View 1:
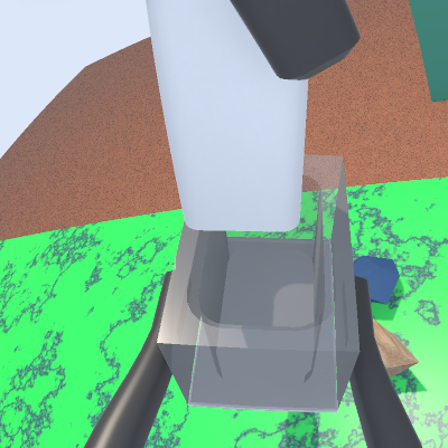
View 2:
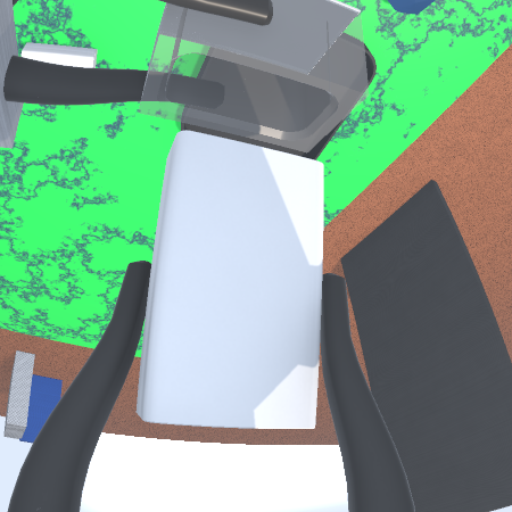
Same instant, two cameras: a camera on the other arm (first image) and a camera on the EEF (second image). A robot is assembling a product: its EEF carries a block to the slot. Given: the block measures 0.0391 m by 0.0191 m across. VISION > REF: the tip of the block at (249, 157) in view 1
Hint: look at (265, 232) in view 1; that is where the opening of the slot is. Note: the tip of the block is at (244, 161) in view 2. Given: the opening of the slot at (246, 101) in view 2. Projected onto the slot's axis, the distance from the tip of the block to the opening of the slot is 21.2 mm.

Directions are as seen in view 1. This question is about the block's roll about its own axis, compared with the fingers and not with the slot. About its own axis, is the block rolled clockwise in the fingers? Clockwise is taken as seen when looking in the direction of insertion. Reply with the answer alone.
yes
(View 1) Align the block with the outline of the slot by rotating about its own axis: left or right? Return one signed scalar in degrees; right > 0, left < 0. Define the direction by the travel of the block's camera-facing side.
-1
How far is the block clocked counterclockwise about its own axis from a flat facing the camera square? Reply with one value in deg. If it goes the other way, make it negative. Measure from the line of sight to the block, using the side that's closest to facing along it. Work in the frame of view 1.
-6
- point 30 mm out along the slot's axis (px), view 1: (263, 119)
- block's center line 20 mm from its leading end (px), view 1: (245, 63)
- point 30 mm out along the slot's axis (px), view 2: (238, 195)
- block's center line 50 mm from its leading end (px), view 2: (229, 356)
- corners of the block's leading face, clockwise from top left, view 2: (178, 127), (327, 162), (296, 189), (165, 161)
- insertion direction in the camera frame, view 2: [0.07, -0.95, 0.29]
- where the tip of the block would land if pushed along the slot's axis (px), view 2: (249, 96)
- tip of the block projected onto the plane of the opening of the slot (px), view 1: (253, 231)
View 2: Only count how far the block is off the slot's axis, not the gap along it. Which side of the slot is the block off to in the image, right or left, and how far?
Right, 1 mm
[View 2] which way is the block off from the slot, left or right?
right
